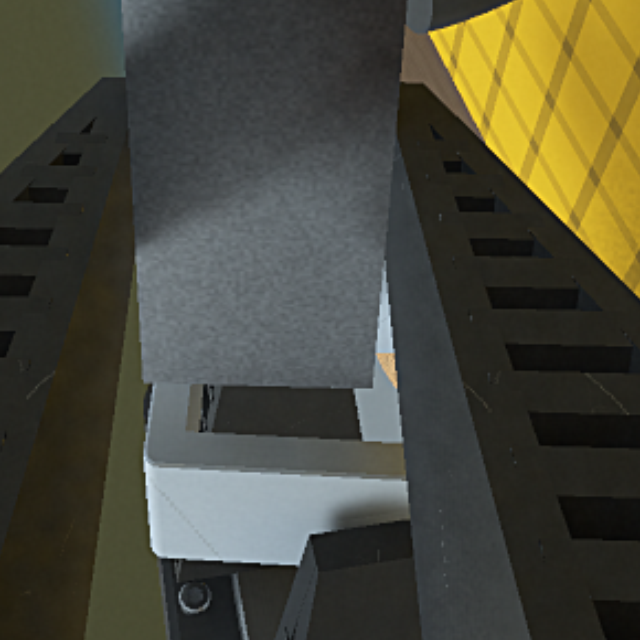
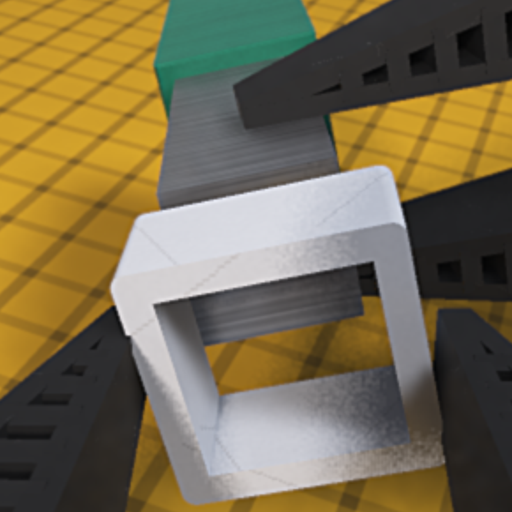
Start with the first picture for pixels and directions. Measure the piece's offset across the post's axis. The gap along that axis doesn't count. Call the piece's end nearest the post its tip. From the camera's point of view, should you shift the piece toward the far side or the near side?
The far side
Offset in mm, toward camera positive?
2 mm
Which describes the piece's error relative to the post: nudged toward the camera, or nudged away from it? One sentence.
It's nudged toward the camera.
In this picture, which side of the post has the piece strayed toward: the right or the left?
It has strayed toward the right.
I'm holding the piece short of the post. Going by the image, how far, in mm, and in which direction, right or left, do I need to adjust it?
5 mm, left
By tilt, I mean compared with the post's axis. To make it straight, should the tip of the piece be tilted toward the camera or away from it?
The tip should be tilted 4° away from the camera.
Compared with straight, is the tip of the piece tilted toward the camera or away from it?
The tip is tilted 4° toward the camera.
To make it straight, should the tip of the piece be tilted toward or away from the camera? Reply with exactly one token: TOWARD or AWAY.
AWAY
